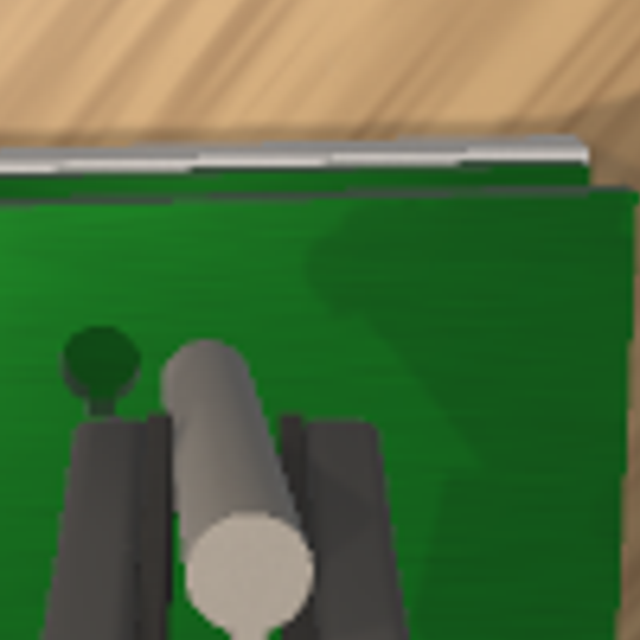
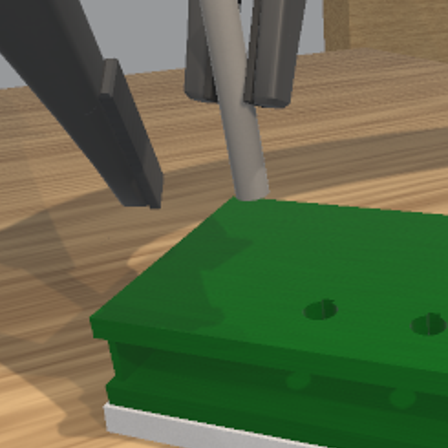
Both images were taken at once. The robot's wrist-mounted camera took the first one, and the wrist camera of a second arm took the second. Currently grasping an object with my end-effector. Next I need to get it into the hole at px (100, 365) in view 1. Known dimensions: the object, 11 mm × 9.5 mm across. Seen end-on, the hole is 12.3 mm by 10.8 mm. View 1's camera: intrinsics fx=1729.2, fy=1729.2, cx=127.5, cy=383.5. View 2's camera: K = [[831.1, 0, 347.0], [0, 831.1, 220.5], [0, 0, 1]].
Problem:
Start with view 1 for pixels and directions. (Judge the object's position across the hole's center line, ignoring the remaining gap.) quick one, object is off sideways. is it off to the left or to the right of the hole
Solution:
to the right
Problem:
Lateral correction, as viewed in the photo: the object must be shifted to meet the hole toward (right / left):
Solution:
Left
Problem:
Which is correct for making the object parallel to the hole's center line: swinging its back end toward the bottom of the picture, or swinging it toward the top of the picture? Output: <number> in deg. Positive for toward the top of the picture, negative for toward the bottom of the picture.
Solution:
-1
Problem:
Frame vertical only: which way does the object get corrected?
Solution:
Toward the bottom
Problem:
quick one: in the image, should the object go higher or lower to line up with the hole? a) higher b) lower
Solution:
b
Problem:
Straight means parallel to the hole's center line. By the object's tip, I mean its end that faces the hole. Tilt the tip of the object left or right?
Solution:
Right
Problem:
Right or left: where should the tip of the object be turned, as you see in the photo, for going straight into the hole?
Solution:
right
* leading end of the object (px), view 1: [206, 382]
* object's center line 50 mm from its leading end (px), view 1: [240, 533]
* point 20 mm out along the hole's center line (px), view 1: [92, 405]
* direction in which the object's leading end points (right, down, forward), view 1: [-0.01, -0.24, 0.97]
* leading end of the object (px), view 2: [252, 194]
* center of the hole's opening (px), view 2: [320, 310]
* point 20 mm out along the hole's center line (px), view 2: [314, 252]
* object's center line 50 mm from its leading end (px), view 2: [221, 15]
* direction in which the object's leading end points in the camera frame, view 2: [0.11, 0.90, 0.42]
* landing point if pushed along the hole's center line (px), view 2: [268, 318]
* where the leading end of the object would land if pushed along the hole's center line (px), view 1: [201, 303]
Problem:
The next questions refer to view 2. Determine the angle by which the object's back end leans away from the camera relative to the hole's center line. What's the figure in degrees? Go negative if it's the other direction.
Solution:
0
